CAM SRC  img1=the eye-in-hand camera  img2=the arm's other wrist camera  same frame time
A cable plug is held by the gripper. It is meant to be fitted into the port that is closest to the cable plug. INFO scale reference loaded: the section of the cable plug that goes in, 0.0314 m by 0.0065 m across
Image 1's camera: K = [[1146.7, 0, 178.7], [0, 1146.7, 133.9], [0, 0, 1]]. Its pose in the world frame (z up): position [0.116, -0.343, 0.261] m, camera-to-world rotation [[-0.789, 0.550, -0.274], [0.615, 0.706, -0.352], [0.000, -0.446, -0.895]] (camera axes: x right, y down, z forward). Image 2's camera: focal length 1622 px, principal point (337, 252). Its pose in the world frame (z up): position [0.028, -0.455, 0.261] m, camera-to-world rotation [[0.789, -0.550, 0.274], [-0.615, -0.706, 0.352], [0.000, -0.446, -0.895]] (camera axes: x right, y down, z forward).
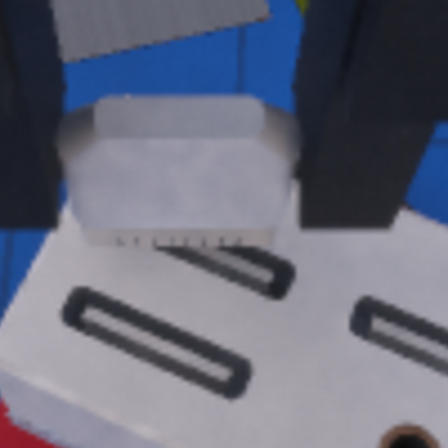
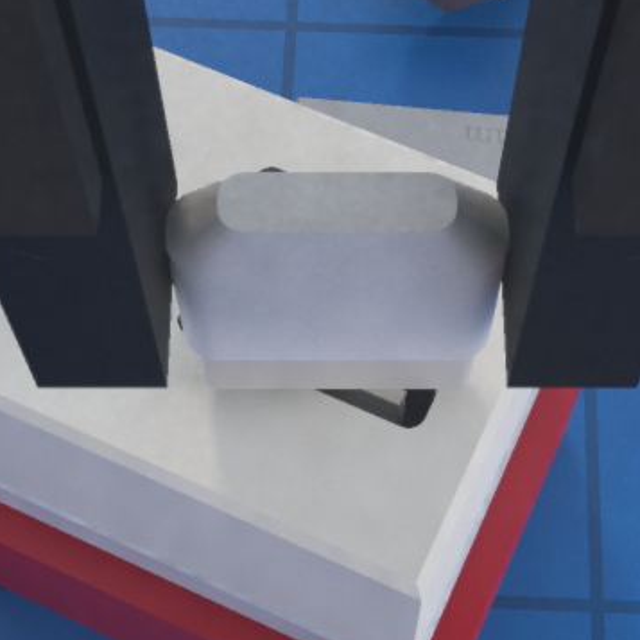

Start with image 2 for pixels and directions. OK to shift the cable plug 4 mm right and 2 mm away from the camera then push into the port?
Not yet. That move goes the wrong way. Roll the cable plug 25° clockwise, as seen from its back end. Shift the cable plug 4 mm left and 2 mm away from the camera. Then slide it straight in.
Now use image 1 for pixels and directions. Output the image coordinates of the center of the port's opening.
(201, 246)
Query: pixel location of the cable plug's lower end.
(179, 228)
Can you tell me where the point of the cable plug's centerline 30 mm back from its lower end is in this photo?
(179, 149)
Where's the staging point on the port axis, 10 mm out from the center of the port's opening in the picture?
(202, 223)
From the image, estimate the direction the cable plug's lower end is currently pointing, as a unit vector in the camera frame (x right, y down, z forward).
[0.00, 0.45, 0.89]
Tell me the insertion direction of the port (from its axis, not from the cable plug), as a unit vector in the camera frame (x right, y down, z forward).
[0.00, 0.45, 0.89]
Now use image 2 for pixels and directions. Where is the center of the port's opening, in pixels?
(305, 354)
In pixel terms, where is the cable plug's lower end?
(337, 363)
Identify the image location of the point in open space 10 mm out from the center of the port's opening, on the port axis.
(304, 319)
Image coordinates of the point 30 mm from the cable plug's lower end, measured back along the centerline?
(337, 248)
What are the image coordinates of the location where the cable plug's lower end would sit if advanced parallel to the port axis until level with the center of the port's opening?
(337, 371)
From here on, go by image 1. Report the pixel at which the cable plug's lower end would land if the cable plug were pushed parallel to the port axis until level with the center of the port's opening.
(179, 233)
